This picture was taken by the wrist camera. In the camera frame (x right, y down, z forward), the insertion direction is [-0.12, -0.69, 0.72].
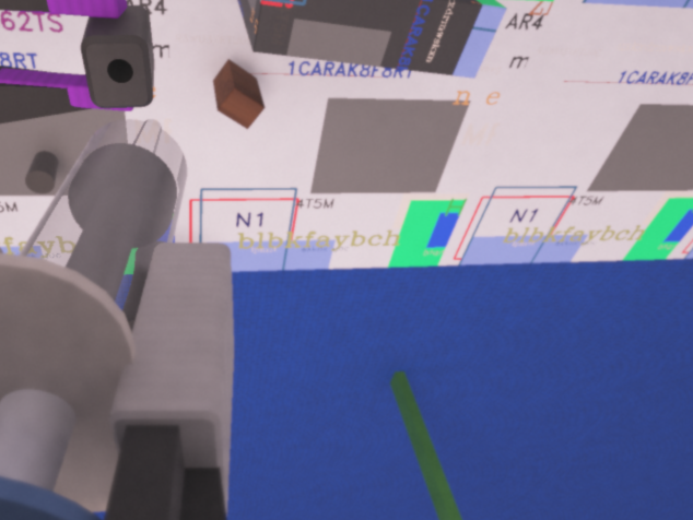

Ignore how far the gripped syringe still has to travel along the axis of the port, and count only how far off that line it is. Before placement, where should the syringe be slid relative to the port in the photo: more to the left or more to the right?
It should be slid more to the left.

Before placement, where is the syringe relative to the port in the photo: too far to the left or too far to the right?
It's too far to the right.

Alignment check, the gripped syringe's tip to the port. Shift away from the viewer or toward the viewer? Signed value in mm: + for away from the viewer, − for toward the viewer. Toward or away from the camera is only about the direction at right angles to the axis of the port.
-4.2

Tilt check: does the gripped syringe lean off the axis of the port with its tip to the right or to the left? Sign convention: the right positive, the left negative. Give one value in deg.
8.5

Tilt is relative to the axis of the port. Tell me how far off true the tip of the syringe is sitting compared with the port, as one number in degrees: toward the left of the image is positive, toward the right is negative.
-8.5°

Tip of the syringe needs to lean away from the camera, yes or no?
No

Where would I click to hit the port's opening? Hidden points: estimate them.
(120, 71)

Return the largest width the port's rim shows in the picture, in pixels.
27 px

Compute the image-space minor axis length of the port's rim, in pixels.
23 px

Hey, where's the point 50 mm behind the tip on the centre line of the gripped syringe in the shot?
(97, 265)

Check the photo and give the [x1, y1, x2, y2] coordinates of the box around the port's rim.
[107, 58, 133, 83]

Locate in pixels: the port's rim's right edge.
(133, 73)

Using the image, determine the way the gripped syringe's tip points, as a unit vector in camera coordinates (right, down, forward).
[0.00, -0.58, 0.81]

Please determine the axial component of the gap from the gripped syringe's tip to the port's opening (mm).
16.4 mm

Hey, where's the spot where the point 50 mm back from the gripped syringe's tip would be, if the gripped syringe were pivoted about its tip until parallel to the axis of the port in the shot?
(146, 298)

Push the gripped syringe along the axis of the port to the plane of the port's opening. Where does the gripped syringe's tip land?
(153, 93)
